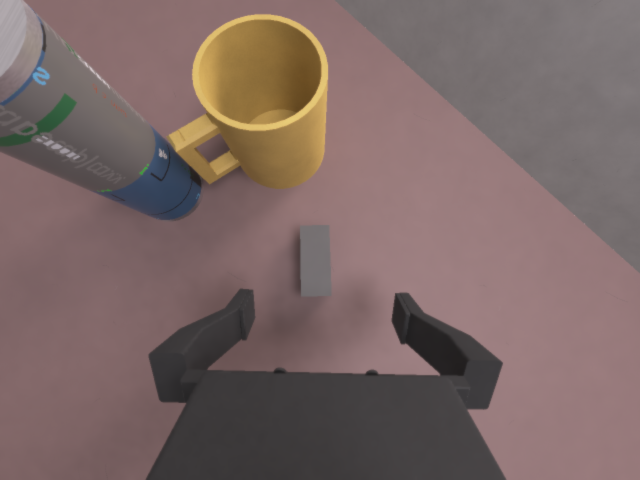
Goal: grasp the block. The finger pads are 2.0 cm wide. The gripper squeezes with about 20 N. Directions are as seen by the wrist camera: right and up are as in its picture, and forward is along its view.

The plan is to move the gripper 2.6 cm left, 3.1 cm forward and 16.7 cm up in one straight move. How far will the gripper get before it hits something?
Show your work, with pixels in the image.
Path of the gripper's tip: (323, 305) to (287, 63)
Height above the table: 4.6 cm to 4.6 cm
After 9.1 cm, a finger hits the mug at (238, 149).
Answer: About 9.1 cm
